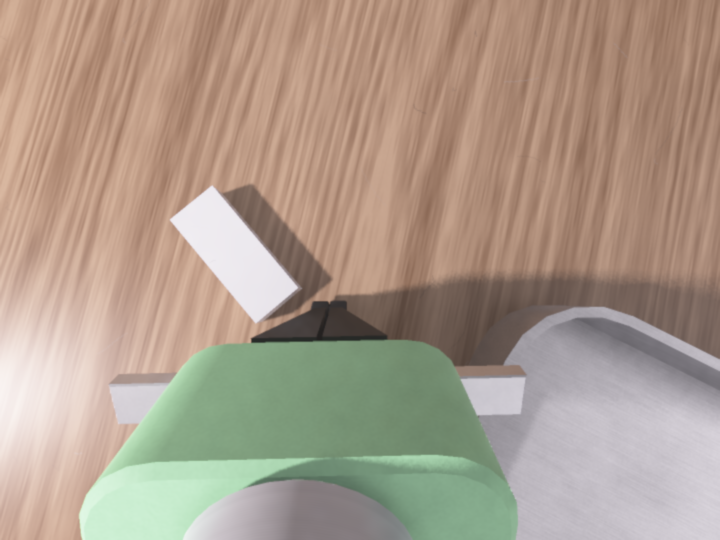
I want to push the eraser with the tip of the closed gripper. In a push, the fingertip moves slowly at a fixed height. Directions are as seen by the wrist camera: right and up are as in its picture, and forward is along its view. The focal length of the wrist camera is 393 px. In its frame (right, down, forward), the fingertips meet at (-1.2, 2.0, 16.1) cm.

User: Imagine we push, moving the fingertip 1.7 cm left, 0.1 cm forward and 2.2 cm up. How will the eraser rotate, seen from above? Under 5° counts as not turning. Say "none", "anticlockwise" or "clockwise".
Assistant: anticlockwise

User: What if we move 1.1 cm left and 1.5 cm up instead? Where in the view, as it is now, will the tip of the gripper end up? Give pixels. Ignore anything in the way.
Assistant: (303, 281)

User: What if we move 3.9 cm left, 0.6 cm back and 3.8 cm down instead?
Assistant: (230, 416)
